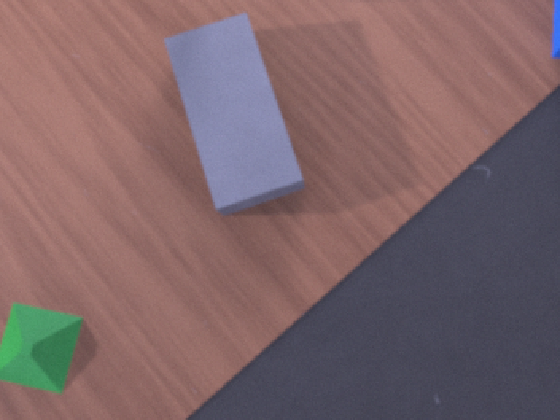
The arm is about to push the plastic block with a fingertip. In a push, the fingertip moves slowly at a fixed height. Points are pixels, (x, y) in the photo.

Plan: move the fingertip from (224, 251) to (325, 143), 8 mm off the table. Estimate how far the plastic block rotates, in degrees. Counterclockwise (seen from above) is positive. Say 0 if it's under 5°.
26
